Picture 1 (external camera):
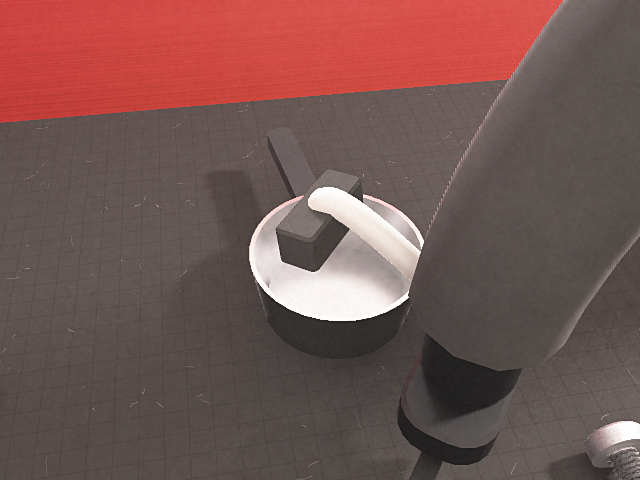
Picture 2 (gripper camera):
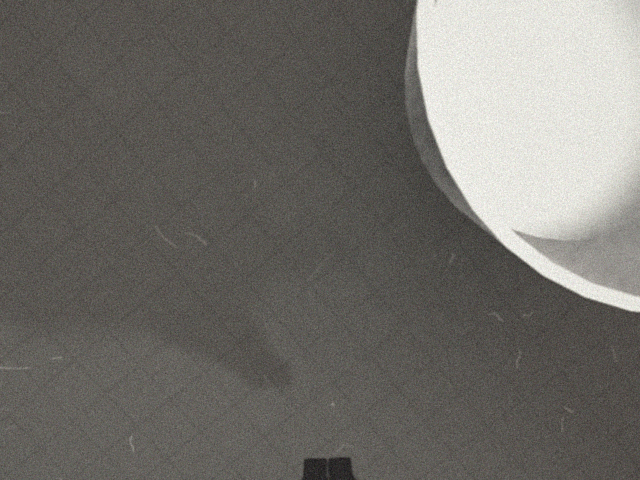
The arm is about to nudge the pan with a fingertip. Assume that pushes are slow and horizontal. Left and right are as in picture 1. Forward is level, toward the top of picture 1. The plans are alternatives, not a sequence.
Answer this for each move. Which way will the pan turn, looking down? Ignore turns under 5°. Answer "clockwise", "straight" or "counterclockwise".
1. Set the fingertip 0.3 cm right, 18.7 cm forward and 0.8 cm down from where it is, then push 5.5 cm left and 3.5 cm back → straight
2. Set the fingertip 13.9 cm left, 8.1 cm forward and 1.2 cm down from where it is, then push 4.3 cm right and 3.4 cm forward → straight
